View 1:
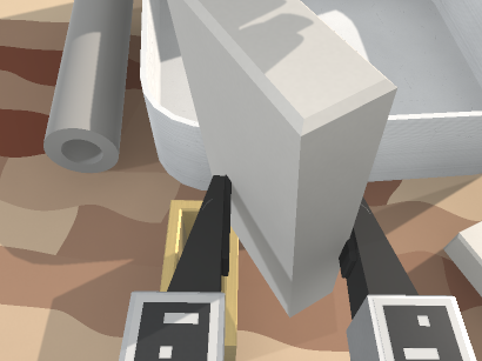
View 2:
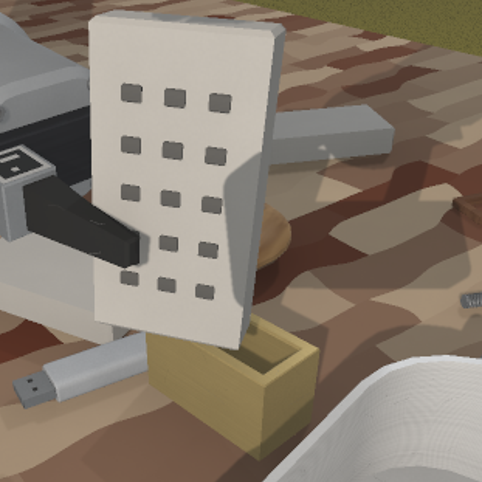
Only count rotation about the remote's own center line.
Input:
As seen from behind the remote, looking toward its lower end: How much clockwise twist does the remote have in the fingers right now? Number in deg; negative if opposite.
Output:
-30
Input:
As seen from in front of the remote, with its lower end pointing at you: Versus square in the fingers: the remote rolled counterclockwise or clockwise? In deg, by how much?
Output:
Clockwise, 30 degrees
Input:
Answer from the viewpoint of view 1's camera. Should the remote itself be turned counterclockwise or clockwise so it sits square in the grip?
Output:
Clockwise
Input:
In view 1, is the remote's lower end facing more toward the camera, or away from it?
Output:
Away
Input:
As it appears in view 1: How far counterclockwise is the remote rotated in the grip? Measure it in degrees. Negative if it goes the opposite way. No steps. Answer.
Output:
30
